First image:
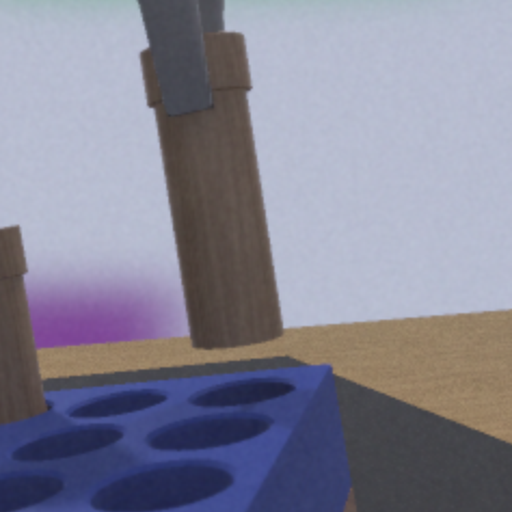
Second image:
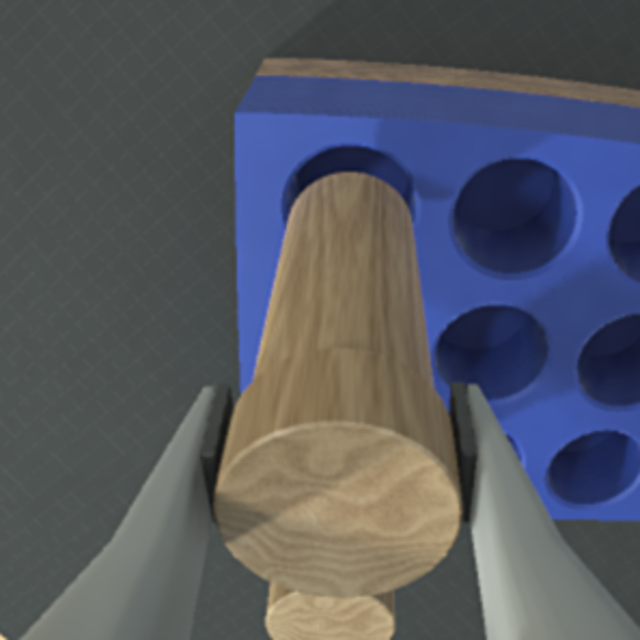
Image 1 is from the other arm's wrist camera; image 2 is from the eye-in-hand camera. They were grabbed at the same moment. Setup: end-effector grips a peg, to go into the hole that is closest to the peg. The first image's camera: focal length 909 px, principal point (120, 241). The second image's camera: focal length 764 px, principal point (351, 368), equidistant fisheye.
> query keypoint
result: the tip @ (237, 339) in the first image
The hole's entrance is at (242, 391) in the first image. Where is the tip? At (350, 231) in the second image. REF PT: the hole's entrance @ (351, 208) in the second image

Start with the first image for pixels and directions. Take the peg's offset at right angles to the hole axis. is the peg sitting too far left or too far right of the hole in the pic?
too far right
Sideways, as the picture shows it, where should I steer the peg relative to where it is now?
Further left
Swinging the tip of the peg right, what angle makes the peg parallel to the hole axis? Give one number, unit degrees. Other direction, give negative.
+1
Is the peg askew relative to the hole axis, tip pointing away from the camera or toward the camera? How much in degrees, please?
0 degrees
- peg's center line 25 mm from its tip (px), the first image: (226, 267)
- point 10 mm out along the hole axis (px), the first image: (237, 363)
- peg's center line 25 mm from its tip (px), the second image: (348, 275)
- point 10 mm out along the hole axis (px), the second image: (350, 222)
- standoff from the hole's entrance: 18.2 mm
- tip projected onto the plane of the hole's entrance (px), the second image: (351, 204)
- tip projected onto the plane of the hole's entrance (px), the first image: (246, 391)
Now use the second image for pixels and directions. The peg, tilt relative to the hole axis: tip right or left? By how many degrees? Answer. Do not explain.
0 degrees
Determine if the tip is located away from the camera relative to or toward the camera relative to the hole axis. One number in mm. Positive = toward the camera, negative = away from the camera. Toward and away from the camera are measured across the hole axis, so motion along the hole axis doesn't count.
+1.3
